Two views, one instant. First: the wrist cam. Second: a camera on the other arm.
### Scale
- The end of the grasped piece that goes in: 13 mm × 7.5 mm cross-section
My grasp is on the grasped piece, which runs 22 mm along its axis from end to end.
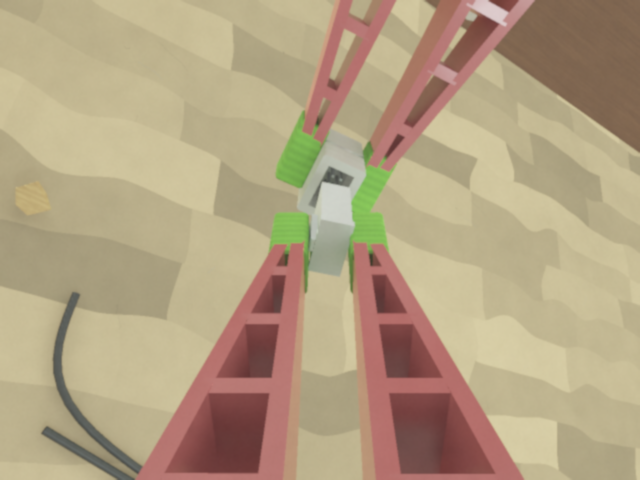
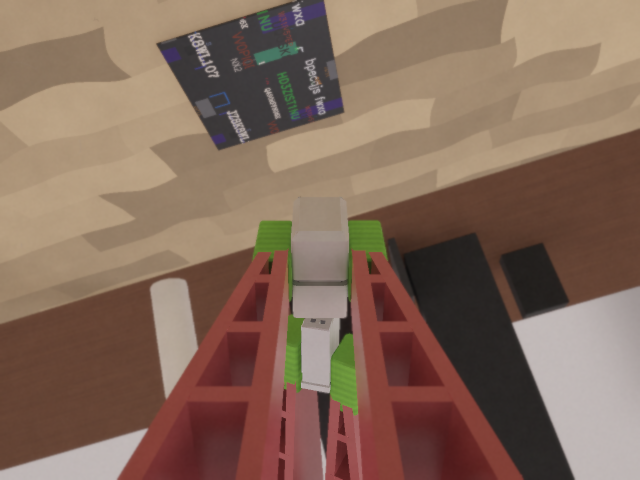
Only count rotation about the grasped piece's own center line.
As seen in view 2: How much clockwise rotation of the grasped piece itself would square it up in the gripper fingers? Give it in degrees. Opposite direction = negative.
+13

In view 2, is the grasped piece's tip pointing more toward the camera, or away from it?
toward
